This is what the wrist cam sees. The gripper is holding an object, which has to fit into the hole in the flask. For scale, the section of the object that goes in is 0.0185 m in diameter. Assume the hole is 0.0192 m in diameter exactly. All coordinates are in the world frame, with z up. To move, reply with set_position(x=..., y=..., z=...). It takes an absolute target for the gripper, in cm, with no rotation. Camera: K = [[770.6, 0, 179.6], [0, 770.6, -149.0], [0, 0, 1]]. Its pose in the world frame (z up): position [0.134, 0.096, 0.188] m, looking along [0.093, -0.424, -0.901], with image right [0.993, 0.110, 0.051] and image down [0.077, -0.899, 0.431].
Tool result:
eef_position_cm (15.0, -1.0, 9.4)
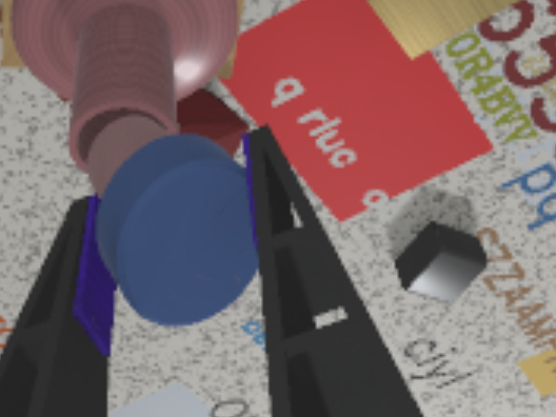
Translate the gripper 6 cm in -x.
set_position(x=9.0, y=-1.0, z=9.4)

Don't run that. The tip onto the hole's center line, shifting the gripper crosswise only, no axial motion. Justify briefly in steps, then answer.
Now at (15.0, -1.0, 9.4)
Move by (0.0, -0.7, 0.0)
x: 15.0 + 0.0 = 15.0
y: -1.0 - 0.7 = -1.7
z: 9.4 + 0.0 = 9.4
So: set_position(x=15.0, y=-1.7, z=9.4)
